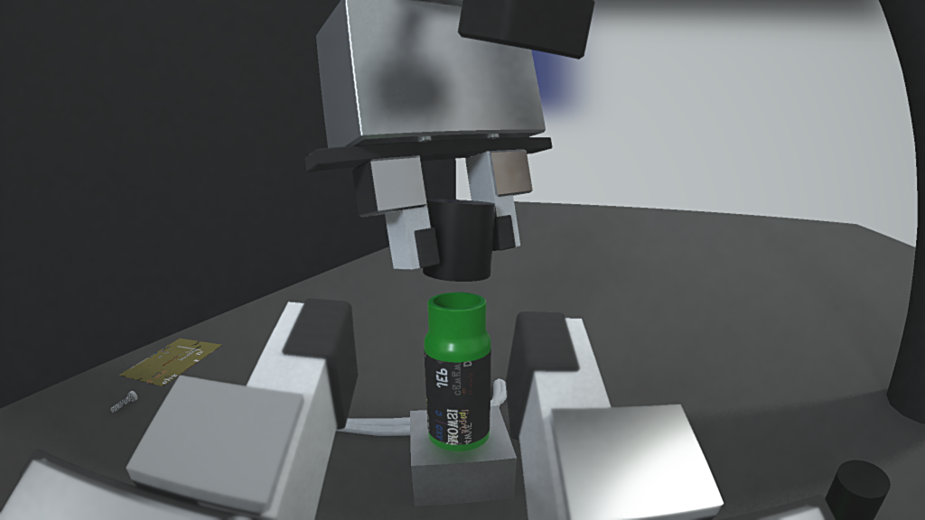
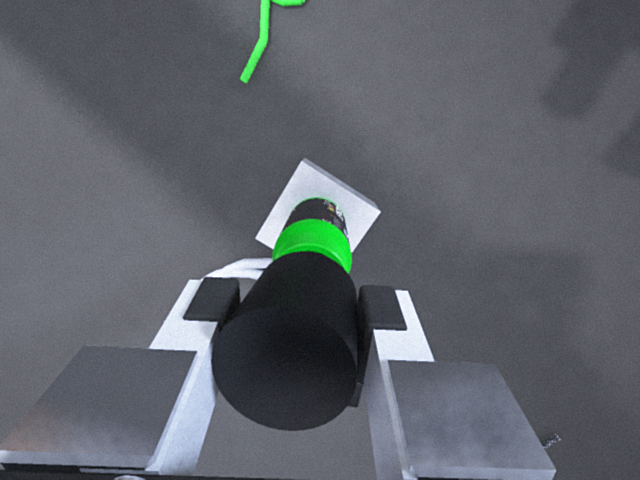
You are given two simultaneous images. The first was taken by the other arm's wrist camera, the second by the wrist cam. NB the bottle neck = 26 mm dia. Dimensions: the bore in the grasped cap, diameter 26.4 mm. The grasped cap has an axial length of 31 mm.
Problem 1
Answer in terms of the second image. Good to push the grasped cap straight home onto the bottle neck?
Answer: Not yet. Tilt the grasped cap's back end 5 deg right, pivoting on its leading end. Then slide it straight on.
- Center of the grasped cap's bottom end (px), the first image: (456, 273)
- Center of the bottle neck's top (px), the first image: (456, 300)
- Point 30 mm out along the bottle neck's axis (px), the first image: (456, 233)
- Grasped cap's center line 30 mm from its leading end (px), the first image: (460, 205)
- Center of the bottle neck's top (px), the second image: (308, 281)
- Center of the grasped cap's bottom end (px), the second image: (306, 298)
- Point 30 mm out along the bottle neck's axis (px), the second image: (301, 334)
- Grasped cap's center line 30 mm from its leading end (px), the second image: (284, 367)
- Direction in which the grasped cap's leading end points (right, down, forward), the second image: [0.11, -0.30, 0.95]
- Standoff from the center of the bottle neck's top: 12.2 mm
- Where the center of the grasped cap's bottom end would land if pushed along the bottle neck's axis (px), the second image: (308, 281)
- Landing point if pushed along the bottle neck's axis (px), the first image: (457, 300)
